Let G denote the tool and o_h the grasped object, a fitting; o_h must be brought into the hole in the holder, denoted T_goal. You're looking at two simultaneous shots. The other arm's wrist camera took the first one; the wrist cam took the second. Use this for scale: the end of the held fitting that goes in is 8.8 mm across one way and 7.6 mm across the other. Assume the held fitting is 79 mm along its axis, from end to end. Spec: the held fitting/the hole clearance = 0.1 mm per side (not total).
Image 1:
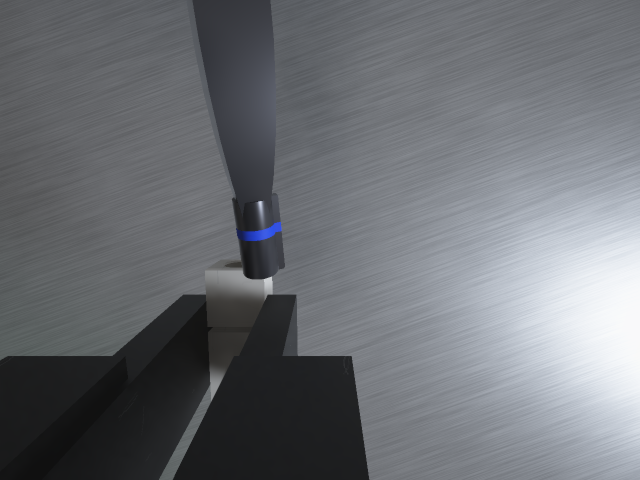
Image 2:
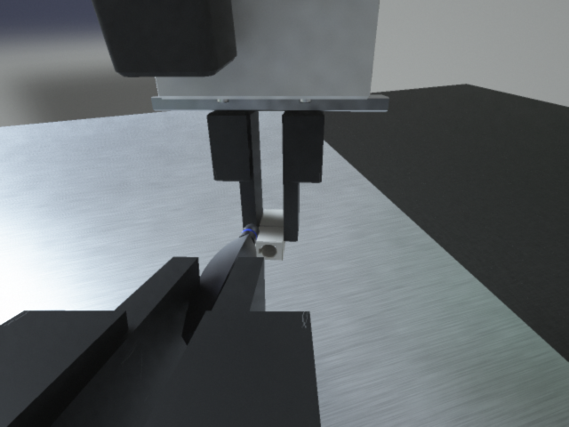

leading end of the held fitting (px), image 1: (261, 271)
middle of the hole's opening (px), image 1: (240, 263)
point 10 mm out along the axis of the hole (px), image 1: (239, 223)
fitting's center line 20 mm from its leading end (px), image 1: (249, 178)
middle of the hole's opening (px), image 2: (268, 251)
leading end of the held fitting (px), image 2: (251, 231)
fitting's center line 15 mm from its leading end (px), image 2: (246, 242)
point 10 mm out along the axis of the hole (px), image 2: (265, 263)
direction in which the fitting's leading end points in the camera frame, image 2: [0.03, -0.24, 0.97]
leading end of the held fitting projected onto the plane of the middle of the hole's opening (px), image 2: (252, 230)
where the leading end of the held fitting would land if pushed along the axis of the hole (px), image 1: (261, 276)

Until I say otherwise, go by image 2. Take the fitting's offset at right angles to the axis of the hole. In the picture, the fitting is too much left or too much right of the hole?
Too much left

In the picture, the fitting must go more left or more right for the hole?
More right

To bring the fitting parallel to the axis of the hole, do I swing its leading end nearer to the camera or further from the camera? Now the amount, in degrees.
14° nearer

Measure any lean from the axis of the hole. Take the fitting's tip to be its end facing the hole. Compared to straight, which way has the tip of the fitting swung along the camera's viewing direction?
Away from the camera

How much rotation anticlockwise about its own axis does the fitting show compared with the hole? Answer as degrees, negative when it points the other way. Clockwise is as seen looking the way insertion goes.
22

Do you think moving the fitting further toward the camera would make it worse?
Yes

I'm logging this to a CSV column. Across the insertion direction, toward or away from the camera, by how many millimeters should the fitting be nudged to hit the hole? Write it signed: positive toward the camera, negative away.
-9.8

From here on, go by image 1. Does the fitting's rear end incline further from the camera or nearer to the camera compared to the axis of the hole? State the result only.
nearer

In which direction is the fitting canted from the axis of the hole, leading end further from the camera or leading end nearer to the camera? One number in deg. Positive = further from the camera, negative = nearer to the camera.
13
